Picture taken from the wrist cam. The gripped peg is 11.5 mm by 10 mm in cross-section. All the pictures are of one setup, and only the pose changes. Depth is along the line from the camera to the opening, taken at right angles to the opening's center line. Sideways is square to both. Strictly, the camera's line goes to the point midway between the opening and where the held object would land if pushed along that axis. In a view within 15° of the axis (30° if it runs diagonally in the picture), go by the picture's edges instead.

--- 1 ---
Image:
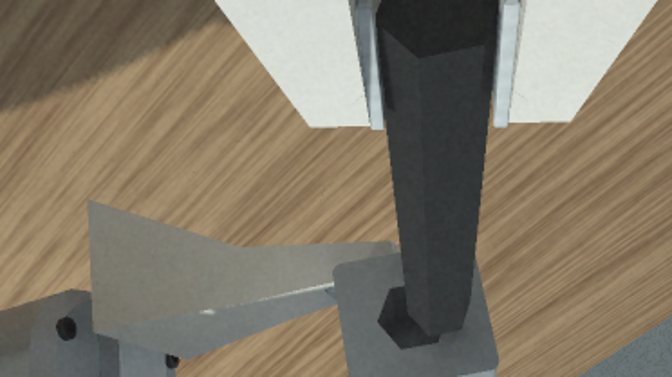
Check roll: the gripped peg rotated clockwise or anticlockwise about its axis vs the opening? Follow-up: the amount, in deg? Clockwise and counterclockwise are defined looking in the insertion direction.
2 degrees anticlockwise
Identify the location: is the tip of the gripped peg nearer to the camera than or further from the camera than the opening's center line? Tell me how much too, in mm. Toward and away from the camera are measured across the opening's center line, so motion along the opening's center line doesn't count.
1.1 mm further
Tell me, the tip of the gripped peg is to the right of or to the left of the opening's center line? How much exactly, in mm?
4.7 mm right
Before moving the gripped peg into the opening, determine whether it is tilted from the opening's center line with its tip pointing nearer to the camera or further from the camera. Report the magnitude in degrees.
2 degrees nearer

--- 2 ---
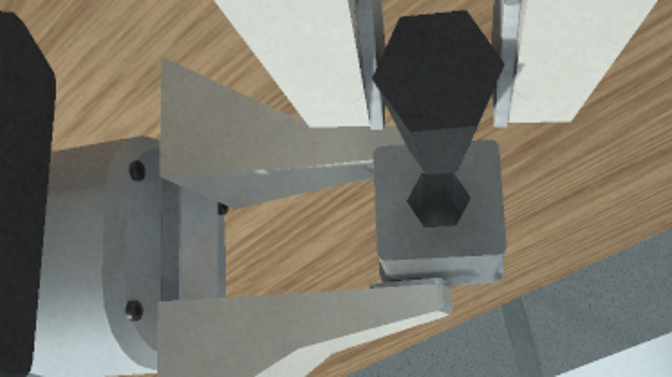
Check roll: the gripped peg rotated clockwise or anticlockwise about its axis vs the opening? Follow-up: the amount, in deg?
2 degrees anticlockwise
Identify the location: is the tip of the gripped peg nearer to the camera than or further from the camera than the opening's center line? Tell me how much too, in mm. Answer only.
5.3 mm further
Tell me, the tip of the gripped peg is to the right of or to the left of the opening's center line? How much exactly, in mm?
0.3 mm right
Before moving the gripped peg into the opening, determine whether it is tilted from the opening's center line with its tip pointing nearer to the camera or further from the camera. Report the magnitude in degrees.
14 degrees further

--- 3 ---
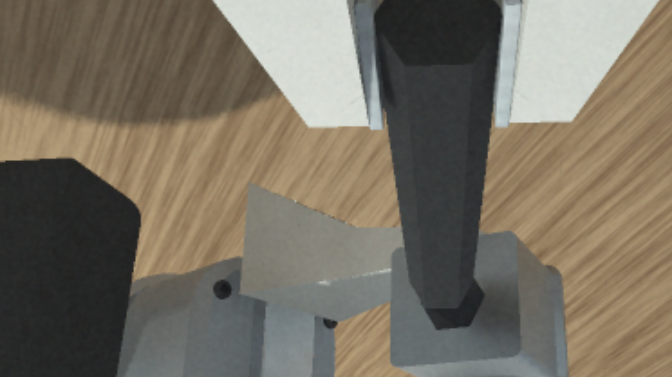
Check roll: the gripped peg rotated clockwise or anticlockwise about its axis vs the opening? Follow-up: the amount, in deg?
0 degrees
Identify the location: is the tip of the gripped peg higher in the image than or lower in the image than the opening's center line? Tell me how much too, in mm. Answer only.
0.3 mm higher
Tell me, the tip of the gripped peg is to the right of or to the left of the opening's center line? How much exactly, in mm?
1.8 mm right

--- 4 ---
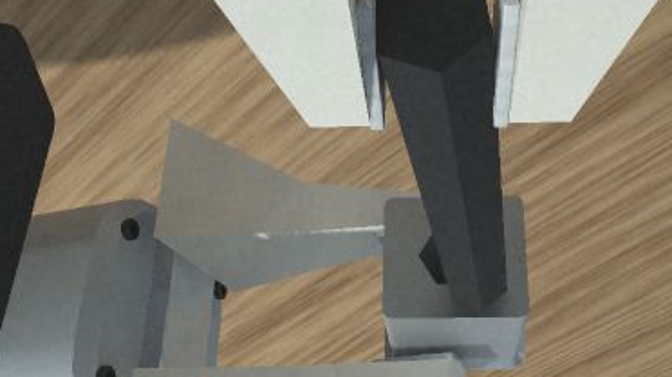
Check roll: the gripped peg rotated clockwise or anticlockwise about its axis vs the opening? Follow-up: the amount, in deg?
22 degrees clockwise
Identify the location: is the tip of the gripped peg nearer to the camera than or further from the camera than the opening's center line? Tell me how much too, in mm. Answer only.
5.5 mm nearer
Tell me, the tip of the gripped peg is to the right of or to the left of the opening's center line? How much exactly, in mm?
4.3 mm right
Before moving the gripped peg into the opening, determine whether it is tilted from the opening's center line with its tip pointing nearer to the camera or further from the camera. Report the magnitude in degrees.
6 degrees further

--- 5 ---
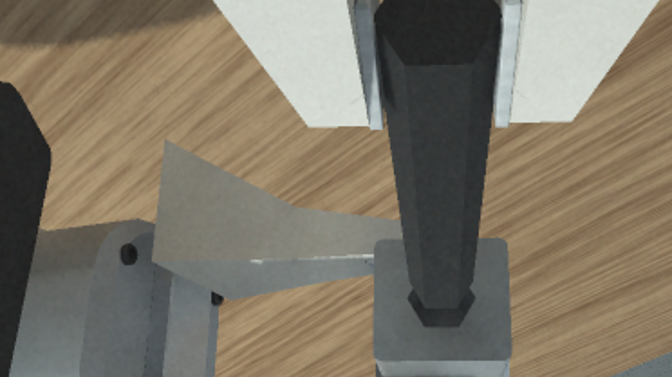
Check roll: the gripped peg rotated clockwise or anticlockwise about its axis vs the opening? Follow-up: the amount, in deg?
0 degrees
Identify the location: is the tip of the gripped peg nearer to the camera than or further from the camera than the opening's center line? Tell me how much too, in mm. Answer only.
0.0 mm
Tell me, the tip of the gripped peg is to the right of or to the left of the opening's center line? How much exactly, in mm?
0.0 mm
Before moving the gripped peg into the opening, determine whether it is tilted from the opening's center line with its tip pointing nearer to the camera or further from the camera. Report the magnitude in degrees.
0 degrees

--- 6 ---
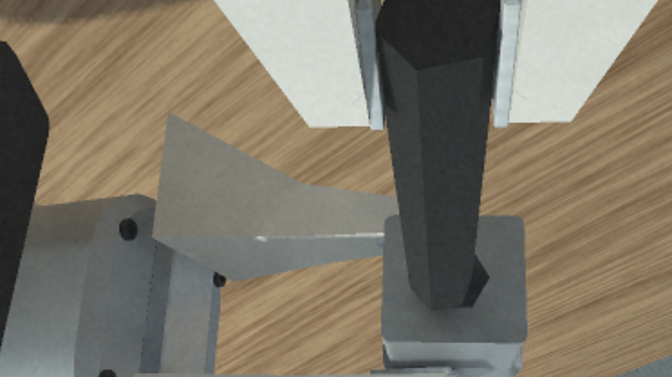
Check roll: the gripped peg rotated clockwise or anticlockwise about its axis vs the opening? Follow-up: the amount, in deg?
12 degrees anticlockwise
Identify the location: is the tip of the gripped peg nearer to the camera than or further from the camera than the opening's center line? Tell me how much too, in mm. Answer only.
1.8 mm nearer
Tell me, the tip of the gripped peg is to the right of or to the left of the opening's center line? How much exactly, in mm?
2.3 mm left
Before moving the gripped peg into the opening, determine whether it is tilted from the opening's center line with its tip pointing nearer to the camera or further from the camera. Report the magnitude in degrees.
0 degrees

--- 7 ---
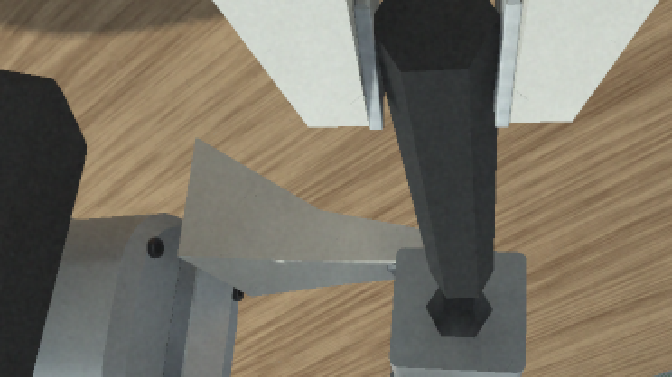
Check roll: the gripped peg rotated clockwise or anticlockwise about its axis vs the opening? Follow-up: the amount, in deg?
3 degrees anticlockwise
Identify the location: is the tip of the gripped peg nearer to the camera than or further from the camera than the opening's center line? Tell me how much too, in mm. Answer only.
2.9 mm further
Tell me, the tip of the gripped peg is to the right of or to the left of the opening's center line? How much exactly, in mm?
0.0 mm
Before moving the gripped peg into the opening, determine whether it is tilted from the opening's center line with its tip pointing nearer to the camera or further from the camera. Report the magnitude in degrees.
2 degrees further

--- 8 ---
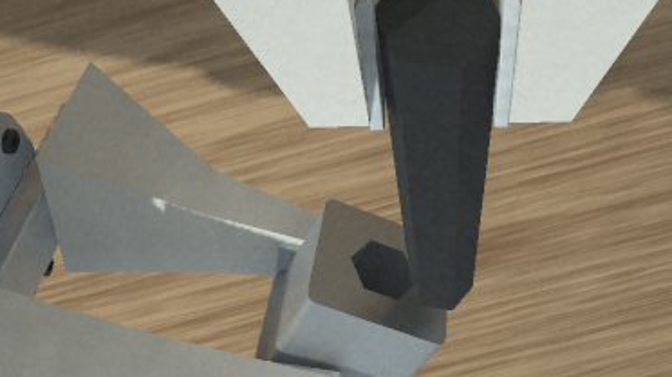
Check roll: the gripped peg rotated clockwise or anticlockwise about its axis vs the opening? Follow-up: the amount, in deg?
1 degree clockwise
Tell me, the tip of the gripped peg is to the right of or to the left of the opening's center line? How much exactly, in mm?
9.6 mm right
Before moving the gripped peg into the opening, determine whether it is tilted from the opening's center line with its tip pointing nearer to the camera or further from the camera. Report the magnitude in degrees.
32 degrees further
